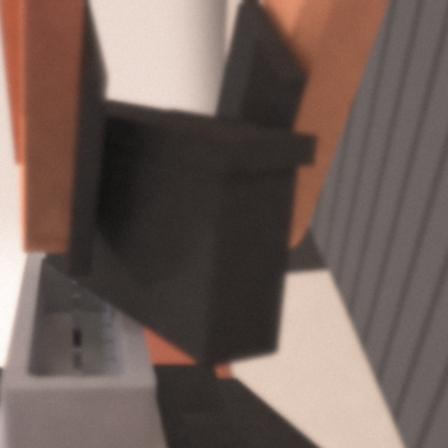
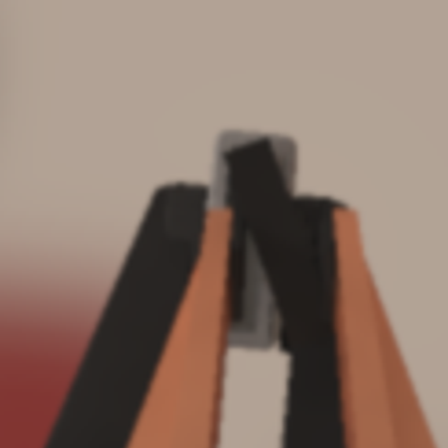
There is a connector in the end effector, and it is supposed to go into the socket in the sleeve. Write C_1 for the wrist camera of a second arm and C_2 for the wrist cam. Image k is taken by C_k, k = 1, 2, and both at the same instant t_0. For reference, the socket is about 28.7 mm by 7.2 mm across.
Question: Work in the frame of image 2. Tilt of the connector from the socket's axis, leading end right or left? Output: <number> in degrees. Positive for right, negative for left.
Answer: -1
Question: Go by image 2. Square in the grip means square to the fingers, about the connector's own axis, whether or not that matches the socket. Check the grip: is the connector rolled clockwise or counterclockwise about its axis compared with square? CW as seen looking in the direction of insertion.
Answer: Counterclockwise
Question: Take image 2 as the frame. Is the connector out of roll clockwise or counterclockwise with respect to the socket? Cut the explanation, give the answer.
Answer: Counterclockwise
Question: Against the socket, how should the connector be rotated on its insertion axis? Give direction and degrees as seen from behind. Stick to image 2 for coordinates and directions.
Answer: Clockwise 25°
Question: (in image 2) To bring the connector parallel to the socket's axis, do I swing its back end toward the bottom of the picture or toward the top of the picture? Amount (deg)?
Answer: 0°
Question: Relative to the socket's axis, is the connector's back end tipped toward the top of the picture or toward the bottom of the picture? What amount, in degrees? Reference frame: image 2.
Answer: 0°
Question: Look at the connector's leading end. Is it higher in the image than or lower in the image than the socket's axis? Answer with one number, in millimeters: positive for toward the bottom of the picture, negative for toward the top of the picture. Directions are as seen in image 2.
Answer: +1
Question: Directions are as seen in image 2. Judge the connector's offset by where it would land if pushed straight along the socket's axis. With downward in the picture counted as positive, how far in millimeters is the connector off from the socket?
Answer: +1 mm
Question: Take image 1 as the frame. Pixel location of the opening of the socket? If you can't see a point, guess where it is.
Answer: (76, 304)
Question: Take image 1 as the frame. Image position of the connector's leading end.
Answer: (143, 301)
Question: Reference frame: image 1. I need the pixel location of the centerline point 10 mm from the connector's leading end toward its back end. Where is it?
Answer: (148, 186)
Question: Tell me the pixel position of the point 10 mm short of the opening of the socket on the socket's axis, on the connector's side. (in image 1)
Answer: (75, 190)
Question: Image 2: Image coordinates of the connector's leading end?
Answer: (279, 244)
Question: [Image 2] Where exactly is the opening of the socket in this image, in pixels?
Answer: (243, 238)
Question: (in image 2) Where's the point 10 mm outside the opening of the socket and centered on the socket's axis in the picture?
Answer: (239, 237)
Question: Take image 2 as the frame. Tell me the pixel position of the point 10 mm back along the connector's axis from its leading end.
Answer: (279, 242)
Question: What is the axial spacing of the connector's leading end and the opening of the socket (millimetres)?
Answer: 0
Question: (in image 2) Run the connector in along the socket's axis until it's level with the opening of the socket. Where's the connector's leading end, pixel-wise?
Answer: (279, 244)
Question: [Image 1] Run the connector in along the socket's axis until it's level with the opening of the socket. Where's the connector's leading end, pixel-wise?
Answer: (143, 304)
